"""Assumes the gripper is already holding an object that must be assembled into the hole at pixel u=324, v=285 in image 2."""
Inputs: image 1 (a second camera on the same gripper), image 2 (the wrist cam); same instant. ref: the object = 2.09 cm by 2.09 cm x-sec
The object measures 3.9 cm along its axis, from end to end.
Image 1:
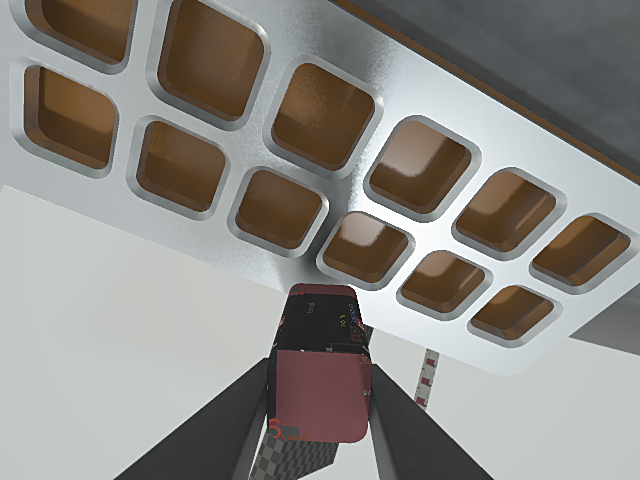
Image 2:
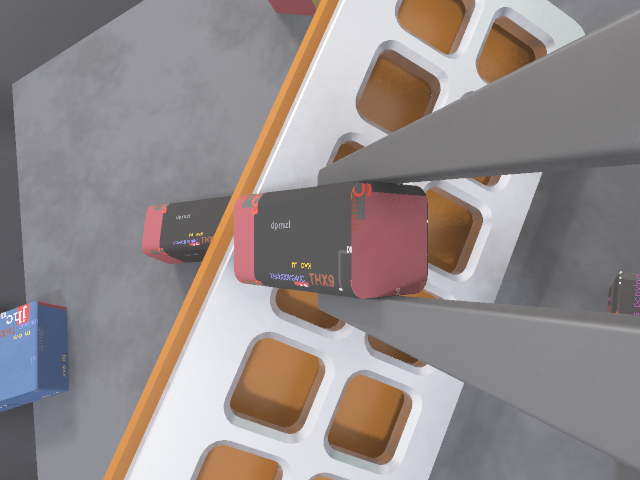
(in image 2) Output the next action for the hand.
Swing the object's back end 3 degrees toward the bottom of the picture and 21 degrees to the near side, pivoting on its tip. Twist it 24 degrees clockwise, as seen from its back end. Shift the object 9.5 mm toward the bottom of the picture and 19.0 mm to the far side. Then guide it straight in.
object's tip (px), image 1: (321, 315)
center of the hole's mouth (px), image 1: (364, 253)
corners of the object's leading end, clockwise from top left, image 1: (289, 282), (357, 285), (353, 348), (287, 344)
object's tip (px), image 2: (271, 239)
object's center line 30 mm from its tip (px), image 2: (357, 239)
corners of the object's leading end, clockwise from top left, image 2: (233, 193), (305, 198), (305, 280), (233, 284)
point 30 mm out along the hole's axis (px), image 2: (369, 296)
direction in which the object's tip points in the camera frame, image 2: [-0.64, 0.00, 0.77]
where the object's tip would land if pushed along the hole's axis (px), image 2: (262, 239)
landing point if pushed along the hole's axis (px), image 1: (322, 293)
